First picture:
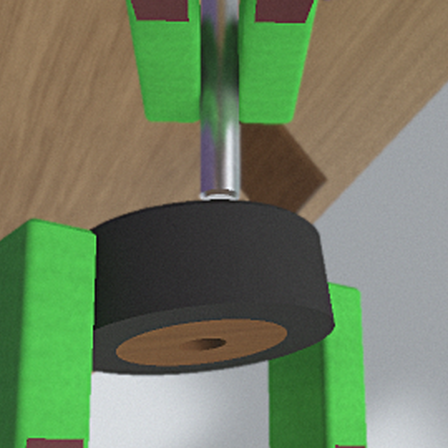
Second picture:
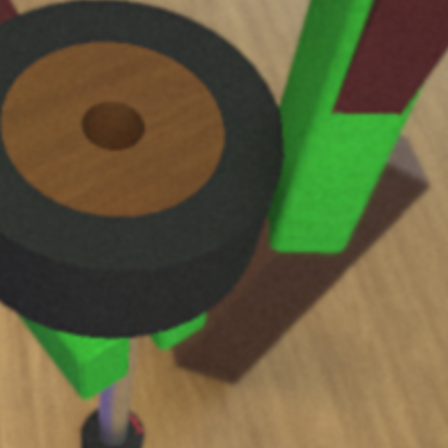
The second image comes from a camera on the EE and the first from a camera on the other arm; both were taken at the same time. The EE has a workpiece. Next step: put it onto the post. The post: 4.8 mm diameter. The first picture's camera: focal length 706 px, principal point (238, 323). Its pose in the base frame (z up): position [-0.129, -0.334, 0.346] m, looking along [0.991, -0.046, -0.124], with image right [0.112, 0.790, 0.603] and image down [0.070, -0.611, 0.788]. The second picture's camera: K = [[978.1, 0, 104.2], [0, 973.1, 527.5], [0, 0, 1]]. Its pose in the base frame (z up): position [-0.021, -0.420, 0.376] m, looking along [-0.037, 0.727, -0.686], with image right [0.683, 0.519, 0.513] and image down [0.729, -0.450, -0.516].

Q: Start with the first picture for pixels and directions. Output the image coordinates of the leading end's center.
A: (191, 254)
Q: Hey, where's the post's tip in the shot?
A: (219, 200)
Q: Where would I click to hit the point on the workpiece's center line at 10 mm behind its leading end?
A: (201, 335)
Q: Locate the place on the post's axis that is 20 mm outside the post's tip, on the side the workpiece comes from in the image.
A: (220, 365)
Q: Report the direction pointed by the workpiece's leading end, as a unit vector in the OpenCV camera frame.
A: [-0.13, -0.96, 0.27]
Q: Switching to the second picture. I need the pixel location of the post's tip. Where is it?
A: (127, 229)
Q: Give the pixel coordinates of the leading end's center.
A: (104, 210)
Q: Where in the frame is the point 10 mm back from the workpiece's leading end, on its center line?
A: (112, 135)
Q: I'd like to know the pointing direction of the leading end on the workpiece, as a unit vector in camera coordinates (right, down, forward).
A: [-0.07, 0.36, 0.93]
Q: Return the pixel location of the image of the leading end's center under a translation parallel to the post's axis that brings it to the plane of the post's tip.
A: (103, 246)
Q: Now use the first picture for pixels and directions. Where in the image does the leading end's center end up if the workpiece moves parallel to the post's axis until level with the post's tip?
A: (192, 200)
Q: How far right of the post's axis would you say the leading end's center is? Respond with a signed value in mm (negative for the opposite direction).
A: -3.3
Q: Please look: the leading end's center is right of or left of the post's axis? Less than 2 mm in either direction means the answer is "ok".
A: Left
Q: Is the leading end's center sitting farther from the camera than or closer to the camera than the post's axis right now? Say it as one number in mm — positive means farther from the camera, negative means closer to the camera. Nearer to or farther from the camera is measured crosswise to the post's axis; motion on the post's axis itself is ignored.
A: 0.2
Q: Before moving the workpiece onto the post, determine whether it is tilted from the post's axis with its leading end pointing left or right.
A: Left
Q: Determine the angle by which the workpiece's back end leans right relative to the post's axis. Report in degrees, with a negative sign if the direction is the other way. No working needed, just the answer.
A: 6.6
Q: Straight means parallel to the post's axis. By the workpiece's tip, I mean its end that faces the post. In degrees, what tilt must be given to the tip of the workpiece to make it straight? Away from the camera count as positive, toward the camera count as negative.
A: -4.1°
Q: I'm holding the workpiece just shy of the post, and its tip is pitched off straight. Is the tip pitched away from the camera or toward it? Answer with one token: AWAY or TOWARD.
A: AWAY
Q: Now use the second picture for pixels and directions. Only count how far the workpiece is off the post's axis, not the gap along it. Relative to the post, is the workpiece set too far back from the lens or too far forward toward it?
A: Too far forward toward the lens, 2.1 mm.
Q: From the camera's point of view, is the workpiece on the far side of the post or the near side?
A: The near side
